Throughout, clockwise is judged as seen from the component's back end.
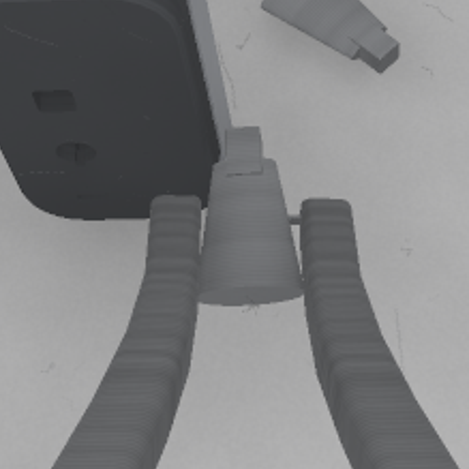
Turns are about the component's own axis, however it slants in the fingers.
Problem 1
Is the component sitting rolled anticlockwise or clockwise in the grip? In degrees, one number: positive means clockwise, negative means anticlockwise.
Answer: -7
